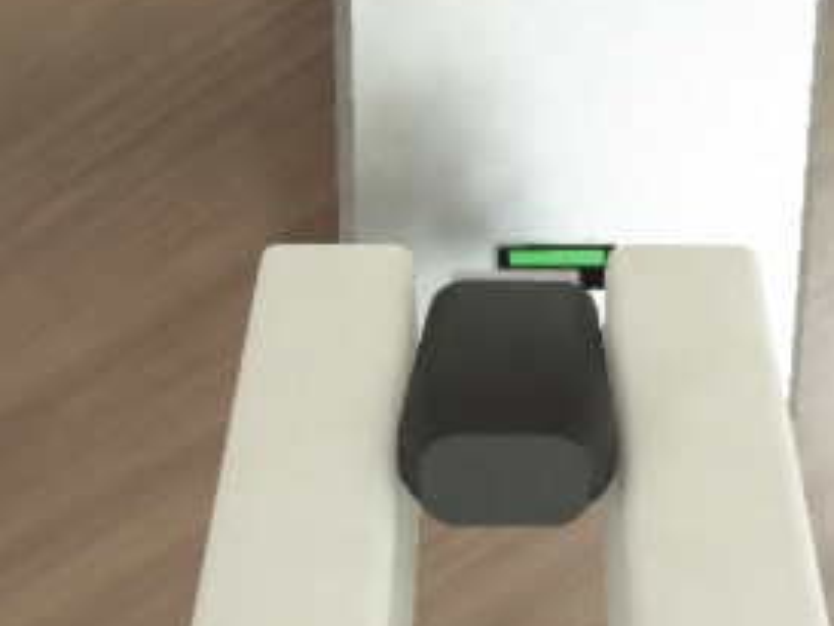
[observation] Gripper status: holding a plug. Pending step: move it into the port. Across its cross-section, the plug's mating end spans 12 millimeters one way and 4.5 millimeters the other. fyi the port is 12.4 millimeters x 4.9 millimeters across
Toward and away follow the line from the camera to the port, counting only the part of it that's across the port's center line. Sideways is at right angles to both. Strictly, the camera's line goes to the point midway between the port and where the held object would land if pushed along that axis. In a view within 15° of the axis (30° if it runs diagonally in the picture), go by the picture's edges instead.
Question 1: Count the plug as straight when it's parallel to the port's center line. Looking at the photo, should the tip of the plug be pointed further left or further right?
It should be pointed further left.
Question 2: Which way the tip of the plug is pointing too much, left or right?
It points too much to the right.
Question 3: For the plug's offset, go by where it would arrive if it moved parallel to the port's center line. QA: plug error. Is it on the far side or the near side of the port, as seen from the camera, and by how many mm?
Near side, 2.7 mm
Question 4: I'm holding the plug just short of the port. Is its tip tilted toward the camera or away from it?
Away from the camera.
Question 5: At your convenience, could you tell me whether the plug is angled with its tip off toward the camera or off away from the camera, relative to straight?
Away
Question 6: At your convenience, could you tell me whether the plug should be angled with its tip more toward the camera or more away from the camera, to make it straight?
Toward
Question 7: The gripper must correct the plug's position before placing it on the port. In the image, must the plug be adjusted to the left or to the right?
To the right
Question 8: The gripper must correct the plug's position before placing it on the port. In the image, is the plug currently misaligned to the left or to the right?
To the left
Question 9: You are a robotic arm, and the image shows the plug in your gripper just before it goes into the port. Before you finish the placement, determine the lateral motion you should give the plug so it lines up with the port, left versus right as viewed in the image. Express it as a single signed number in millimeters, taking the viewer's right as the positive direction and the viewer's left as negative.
+4.8 mm
